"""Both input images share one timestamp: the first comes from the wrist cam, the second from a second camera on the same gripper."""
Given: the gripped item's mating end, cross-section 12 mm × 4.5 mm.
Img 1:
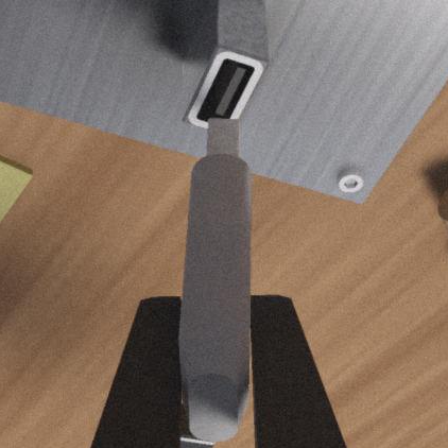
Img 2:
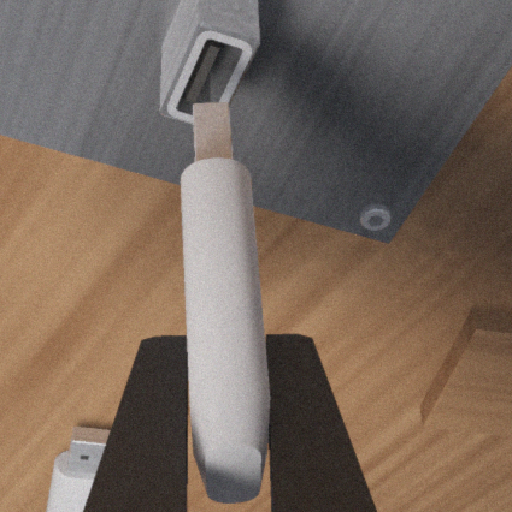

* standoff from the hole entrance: 12.5 mm
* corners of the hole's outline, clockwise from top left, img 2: (207, 37), (244, 49), (210, 120), (174, 110)
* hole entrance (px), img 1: (224, 93)
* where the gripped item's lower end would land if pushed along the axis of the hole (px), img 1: (222, 97)
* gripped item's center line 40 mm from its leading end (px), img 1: (215, 349)

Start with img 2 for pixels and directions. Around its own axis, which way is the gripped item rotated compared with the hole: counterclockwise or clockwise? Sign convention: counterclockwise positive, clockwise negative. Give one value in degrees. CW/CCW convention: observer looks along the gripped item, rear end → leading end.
22

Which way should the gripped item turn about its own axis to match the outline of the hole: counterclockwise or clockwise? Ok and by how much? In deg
clockwise, 22°
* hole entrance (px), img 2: (208, 80)
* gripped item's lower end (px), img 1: (223, 151)

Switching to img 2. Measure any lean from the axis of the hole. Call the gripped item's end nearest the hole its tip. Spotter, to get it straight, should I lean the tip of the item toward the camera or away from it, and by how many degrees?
Away from the camera, 5°

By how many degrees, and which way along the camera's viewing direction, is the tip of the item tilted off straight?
5° toward the camera
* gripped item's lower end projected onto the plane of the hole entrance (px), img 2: (211, 75)

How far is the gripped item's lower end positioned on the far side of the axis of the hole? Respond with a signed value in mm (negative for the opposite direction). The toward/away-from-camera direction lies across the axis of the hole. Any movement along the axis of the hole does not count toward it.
-0.8

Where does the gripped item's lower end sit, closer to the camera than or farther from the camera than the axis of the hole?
closer

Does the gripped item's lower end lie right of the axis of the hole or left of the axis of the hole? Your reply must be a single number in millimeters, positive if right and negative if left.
0.3

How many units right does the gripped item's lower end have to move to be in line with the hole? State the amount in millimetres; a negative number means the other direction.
-0.3
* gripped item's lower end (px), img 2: (211, 136)
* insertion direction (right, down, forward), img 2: [-0.01, -0.77, 0.64]
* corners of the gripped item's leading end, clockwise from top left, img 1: (208, 117), (239, 117), (238, 183), (209, 182)
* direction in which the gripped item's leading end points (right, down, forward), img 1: [0.03, -0.72, 0.70]
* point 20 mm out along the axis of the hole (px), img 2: (208, 180)
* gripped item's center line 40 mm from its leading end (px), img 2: (228, 399)

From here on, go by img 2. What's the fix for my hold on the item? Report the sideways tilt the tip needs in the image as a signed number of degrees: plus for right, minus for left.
2°

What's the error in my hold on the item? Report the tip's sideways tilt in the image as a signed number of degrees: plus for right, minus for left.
-2°

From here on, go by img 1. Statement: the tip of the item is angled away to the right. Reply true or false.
true

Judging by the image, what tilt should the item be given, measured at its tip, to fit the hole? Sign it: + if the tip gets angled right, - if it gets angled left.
-2°

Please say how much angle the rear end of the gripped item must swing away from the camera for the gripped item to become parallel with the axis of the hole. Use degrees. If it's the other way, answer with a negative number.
5
